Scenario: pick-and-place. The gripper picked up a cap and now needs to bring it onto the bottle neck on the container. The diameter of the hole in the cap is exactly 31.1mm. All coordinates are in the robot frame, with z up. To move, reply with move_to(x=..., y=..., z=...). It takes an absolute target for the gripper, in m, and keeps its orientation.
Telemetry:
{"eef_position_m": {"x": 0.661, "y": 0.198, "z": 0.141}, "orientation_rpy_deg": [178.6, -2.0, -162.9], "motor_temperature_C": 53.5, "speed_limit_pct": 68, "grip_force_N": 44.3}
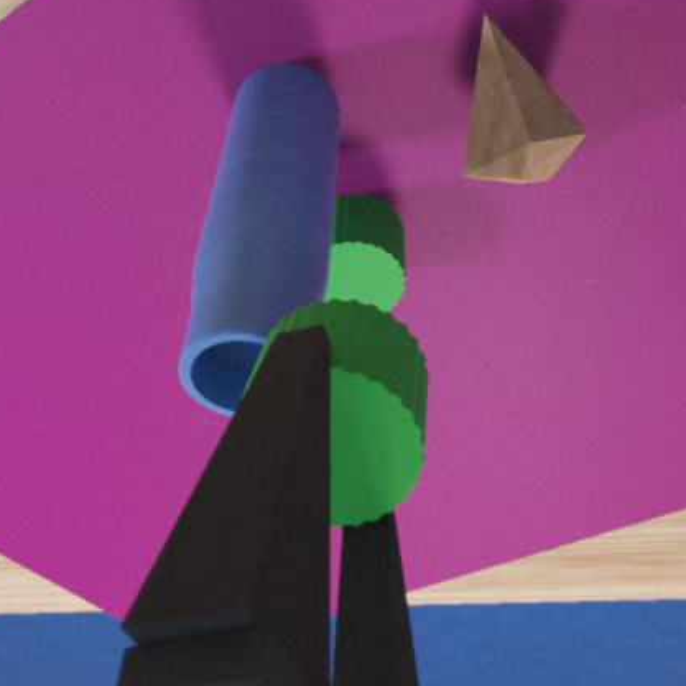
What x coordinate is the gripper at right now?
0.661
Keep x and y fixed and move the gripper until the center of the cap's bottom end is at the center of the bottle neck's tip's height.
move_to(x=0.661, y=0.198, z=0.134)
